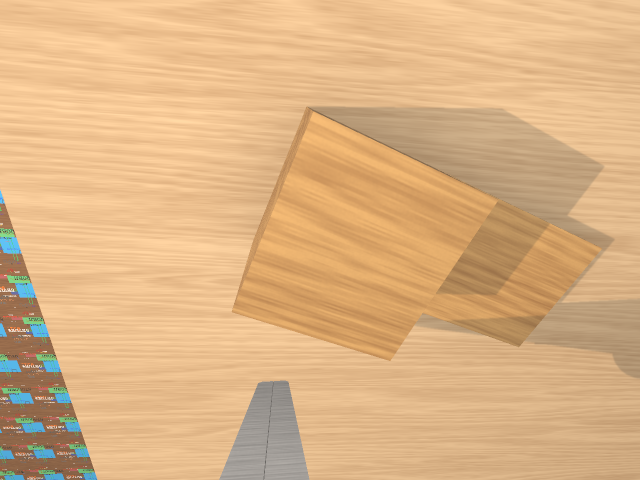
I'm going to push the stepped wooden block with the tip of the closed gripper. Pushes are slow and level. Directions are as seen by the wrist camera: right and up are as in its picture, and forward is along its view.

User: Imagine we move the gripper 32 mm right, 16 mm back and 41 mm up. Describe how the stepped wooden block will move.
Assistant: It slides, and turns clockwise by about 10° (seen from above).

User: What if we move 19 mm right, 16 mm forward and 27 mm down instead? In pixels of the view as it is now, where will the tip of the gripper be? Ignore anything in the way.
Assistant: (326, 435)

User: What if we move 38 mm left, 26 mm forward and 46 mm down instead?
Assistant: (194, 465)

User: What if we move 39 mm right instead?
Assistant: (382, 386)

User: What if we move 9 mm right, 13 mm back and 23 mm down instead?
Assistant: (295, 478)

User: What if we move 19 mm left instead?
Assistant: (221, 386)

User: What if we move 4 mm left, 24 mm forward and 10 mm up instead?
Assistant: (271, 338)
